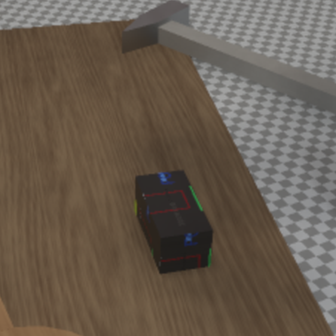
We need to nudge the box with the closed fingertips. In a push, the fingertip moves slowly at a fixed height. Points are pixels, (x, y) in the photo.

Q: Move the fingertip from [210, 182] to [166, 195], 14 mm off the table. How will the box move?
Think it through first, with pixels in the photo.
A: In the photo, it goes mostly left.
The center of mass is at [171, 220].
The push's line passes above the center of mass.
Pushing left, above the center of mass, turns it counterclockwise.
Answer: It slides, and turns counterclockwise by about 20° (seen from above).
